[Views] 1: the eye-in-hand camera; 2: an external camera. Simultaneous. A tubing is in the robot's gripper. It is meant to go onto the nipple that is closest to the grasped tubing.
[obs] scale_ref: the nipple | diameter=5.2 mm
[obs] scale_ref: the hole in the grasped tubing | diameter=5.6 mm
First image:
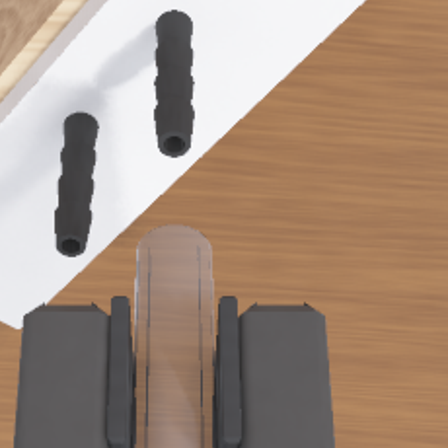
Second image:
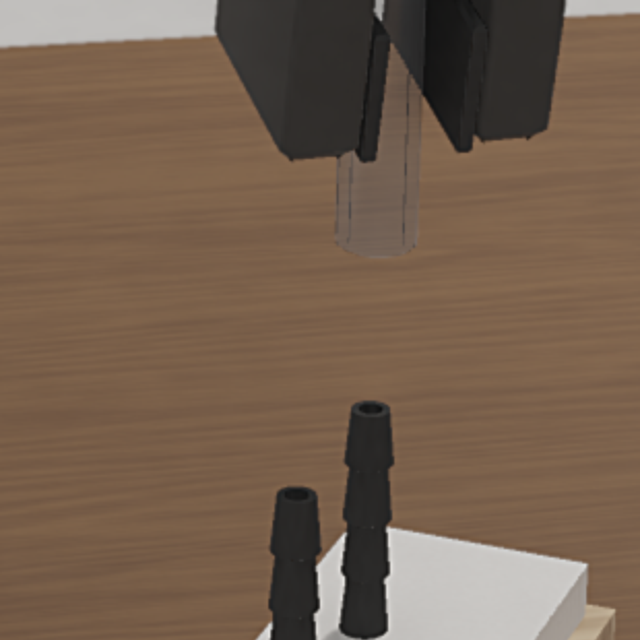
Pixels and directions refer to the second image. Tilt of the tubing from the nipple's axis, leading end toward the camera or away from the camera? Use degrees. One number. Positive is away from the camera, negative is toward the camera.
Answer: 0
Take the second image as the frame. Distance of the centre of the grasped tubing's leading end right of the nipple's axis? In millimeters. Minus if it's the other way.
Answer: 0
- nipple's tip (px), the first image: (174, 144)
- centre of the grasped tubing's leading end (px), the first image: (174, 250)
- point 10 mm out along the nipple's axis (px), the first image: (174, 199)
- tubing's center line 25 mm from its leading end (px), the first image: (174, 430)
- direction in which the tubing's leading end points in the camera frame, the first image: [0.00, -0.73, 0.68]
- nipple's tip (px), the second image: (370, 408)
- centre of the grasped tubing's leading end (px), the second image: (376, 242)
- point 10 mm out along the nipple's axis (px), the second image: (373, 319)
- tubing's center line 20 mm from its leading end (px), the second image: (381, 57)
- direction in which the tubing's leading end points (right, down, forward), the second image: [-0.06, 0.89, 0.45]
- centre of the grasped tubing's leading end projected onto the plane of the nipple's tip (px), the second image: (370, 408)
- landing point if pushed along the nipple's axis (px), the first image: (174, 144)
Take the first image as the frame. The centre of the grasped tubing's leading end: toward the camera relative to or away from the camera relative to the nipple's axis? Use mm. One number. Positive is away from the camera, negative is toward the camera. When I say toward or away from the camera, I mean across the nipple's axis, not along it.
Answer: 0
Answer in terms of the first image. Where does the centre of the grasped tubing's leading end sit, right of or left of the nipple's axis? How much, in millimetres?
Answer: 0 mm
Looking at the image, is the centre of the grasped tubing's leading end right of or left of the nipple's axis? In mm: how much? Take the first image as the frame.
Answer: 0 mm
